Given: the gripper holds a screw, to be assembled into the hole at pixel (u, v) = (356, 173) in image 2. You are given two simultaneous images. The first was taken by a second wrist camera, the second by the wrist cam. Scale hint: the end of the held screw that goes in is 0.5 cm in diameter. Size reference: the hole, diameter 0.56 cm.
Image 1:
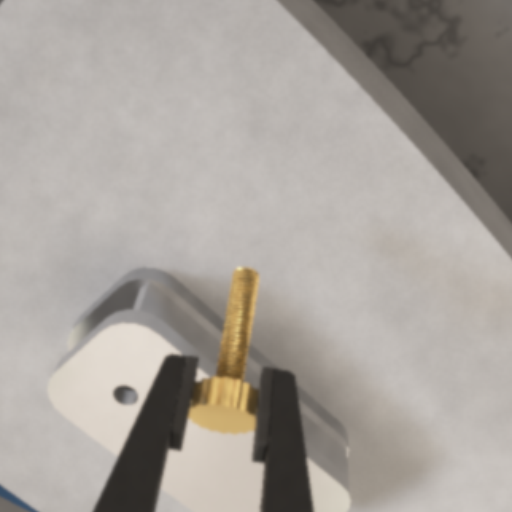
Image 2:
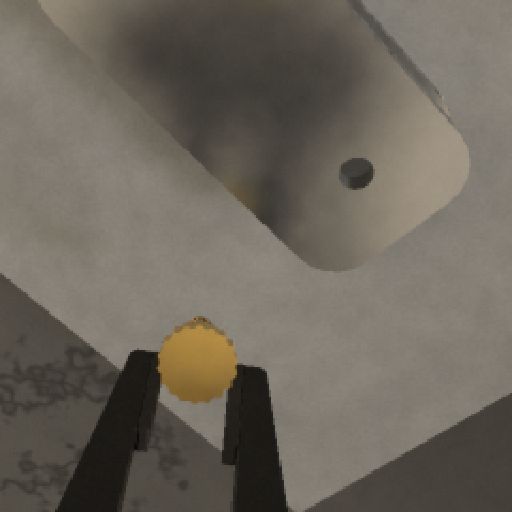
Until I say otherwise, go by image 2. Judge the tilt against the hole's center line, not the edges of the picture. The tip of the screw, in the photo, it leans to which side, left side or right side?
left
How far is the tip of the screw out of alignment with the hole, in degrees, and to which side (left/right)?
4 degrees, left
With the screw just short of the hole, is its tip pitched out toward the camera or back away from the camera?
Back away from the camera
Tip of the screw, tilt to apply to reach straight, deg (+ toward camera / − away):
25°
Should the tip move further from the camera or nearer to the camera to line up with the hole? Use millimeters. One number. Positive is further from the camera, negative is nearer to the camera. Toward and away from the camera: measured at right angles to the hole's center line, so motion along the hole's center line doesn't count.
-30.7
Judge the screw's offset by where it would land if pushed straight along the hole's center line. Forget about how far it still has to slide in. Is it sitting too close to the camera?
No
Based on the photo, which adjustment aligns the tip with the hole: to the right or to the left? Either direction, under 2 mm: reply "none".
right
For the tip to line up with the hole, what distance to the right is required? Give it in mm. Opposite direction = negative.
26.3
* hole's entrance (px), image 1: (125, 395)
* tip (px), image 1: (246, 274)
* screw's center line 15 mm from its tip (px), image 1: (234, 345)
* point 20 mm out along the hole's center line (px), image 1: (105, 461)
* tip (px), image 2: (199, 329)
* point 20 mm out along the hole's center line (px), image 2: (367, 232)
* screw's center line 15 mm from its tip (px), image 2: (198, 346)
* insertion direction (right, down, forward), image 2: [0.12, -0.54, 0.83]
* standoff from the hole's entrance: 1.1 mm
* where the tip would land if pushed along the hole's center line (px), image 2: (200, 326)
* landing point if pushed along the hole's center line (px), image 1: (246, 271)
